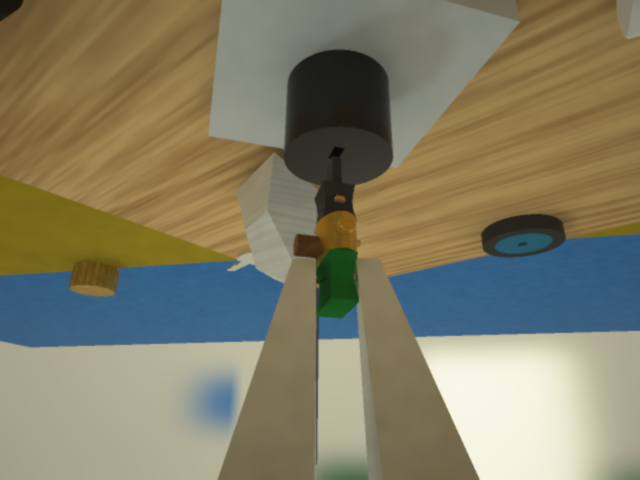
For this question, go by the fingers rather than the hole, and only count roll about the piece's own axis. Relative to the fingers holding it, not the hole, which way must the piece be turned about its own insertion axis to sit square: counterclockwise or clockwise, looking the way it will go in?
Counterclockwise
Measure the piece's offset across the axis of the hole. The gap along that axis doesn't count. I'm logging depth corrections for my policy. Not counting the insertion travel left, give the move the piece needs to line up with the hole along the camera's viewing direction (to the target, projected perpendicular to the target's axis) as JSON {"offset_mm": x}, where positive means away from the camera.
{"offset_mm": 10.2}
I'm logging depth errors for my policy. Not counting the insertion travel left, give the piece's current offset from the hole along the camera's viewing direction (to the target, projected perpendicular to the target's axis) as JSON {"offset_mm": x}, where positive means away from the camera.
{"offset_mm": -10.2}
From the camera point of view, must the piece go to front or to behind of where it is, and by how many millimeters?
To behind, 10.2 mm
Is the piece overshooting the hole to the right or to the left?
left
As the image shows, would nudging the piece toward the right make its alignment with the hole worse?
No
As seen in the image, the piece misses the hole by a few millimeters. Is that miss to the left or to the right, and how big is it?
To the left, 0.9 mm
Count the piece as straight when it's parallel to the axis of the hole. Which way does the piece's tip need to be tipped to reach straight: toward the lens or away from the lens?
Toward the lens, by 4.6°.
